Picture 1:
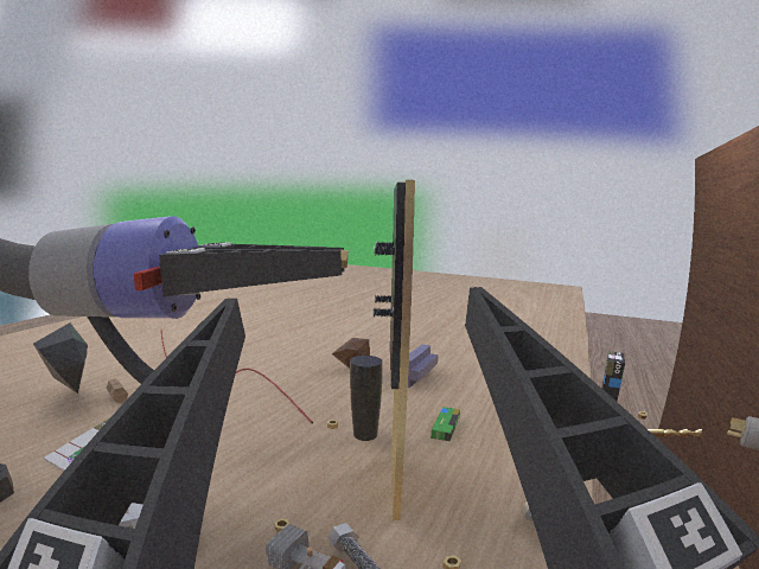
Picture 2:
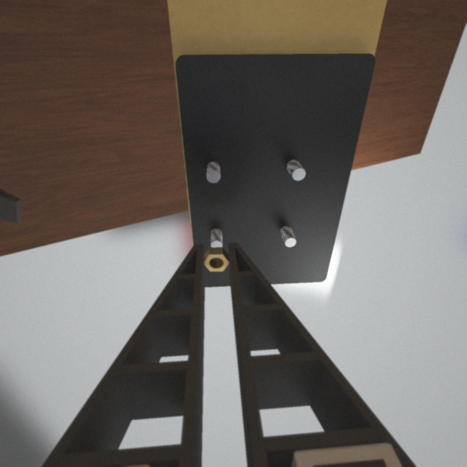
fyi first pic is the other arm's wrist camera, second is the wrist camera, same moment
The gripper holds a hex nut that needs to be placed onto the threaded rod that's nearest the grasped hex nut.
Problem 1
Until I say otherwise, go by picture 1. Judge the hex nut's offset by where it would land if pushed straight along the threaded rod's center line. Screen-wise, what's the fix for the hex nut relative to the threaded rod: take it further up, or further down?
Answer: Take it further up on the screen.
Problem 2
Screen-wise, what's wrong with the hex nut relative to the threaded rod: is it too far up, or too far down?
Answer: It's too far down on the screen.
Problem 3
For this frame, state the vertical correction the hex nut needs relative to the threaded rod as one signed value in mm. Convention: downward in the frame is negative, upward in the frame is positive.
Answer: +5.0 mm
